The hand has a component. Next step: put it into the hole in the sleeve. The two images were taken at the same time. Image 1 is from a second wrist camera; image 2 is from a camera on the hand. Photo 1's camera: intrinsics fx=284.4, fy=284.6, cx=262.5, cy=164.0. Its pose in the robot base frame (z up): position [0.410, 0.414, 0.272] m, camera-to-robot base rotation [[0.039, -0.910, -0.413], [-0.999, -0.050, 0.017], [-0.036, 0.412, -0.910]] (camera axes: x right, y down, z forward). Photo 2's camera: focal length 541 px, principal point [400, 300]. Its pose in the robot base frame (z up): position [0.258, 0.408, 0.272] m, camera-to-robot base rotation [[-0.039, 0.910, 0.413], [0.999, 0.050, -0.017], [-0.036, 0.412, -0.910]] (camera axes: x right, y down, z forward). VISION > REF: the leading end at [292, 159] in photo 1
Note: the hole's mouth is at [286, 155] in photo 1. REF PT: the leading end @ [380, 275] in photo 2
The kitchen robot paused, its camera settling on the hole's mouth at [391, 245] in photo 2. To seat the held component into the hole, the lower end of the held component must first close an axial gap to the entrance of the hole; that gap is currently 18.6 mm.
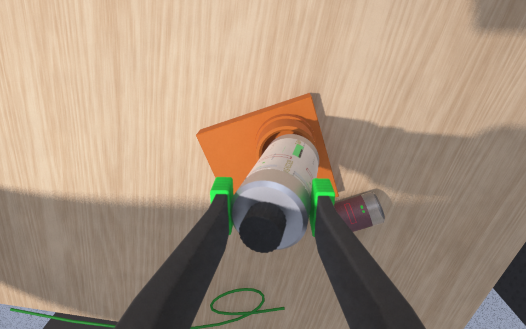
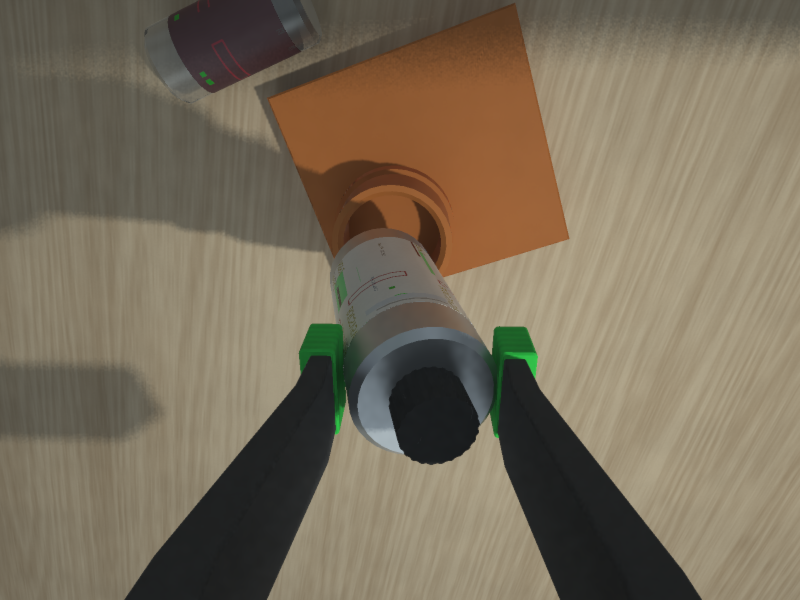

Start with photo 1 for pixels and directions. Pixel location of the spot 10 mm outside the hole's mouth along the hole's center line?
[287, 161]
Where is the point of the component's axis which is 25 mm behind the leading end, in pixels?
[286, 173]
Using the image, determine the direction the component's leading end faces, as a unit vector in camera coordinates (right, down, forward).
[0.25, -0.38, 0.89]
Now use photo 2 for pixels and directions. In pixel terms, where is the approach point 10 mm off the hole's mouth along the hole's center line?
[390, 253]
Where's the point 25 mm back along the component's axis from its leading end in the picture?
[392, 305]
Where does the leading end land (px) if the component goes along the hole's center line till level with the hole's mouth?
[384, 258]
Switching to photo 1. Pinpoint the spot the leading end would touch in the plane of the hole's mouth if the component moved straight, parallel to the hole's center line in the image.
[290, 149]
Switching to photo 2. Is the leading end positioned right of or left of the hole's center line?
left
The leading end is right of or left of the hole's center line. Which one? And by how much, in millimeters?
2.1 mm left
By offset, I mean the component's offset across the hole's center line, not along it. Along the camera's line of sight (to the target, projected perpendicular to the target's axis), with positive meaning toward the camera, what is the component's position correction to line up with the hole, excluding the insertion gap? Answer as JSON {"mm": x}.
{"mm": 5.9}
